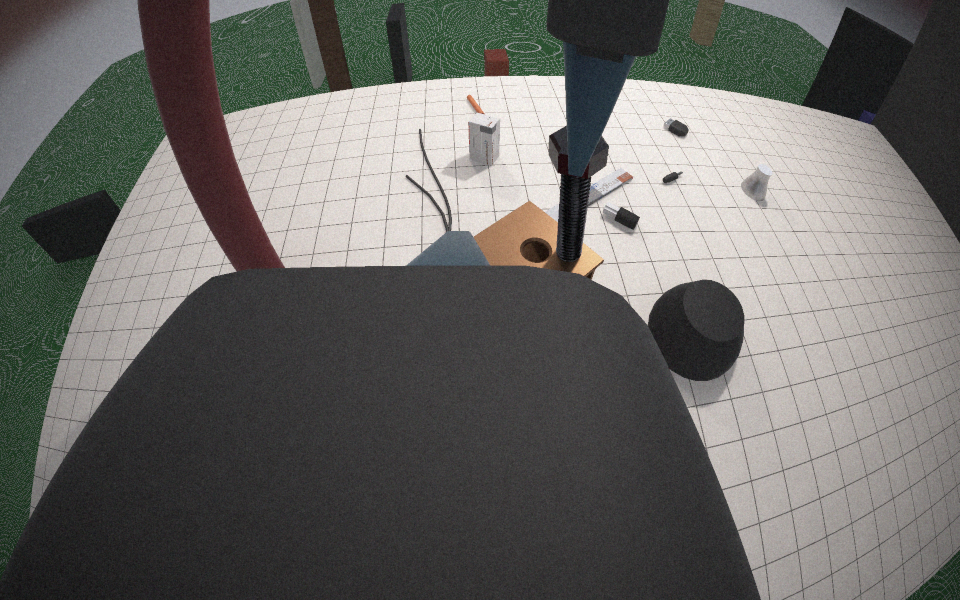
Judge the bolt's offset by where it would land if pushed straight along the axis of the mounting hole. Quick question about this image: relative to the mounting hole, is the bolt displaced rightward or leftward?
It's displaced rightward.
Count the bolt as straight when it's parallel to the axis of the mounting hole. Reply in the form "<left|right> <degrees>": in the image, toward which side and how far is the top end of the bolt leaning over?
left 5
